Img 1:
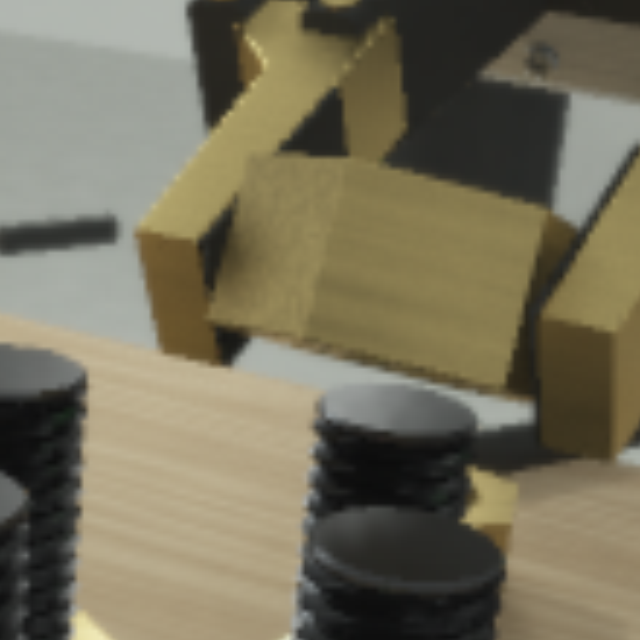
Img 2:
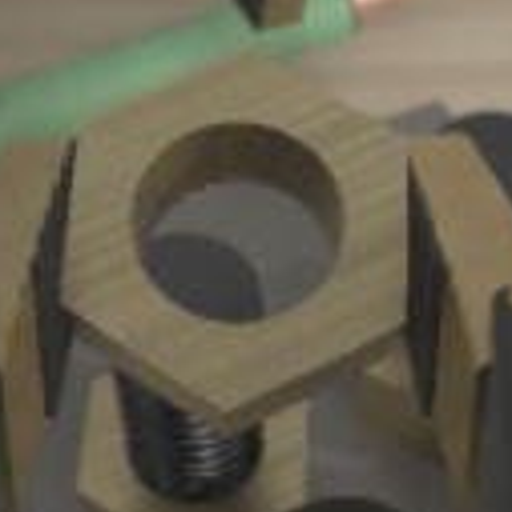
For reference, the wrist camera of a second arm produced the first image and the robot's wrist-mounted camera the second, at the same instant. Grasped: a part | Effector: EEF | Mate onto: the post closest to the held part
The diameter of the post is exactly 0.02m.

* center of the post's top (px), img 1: (407, 543)
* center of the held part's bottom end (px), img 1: (389, 368)
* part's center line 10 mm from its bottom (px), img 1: (414, 269)
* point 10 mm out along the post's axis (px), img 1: (419, 445)
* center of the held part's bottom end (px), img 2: (238, 269)
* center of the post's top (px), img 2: (181, 292)
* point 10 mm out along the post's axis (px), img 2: (176, 242)
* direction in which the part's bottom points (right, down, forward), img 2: [0.00, 0.45, 0.89]
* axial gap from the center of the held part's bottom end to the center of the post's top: 14.3 mm
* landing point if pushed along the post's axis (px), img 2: (240, 340)
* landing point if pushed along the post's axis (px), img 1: (373, 503)
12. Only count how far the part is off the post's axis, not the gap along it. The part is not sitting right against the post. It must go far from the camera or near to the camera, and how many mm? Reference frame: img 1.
Near to the camera, by 9.2 mm.
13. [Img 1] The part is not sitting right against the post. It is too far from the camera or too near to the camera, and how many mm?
Too far from the camera, by 9.2 mm.
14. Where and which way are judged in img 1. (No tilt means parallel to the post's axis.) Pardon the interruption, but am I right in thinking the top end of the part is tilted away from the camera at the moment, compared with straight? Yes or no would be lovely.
Yes
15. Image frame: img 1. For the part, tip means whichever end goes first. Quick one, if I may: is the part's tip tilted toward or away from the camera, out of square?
Toward
